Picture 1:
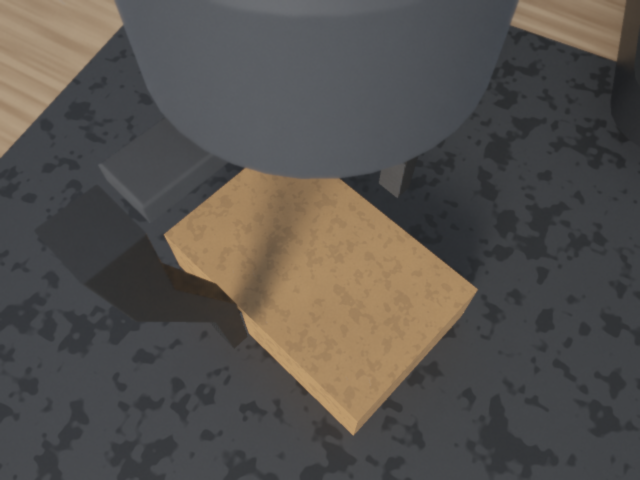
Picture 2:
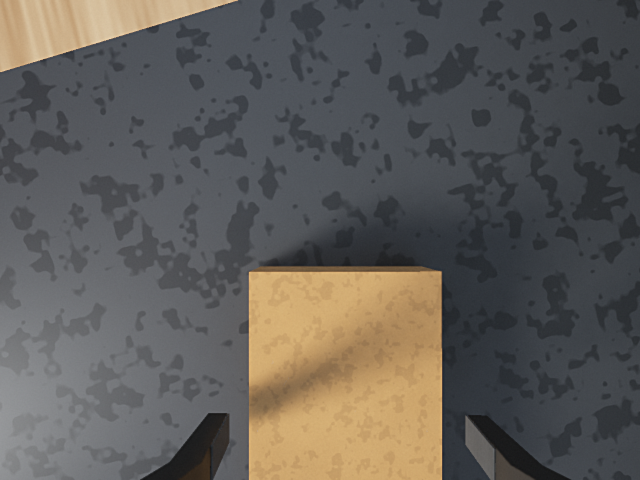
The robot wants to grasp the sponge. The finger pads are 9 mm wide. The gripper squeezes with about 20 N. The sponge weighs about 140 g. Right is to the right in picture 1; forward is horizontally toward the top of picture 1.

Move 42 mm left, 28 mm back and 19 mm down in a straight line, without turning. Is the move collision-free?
No.
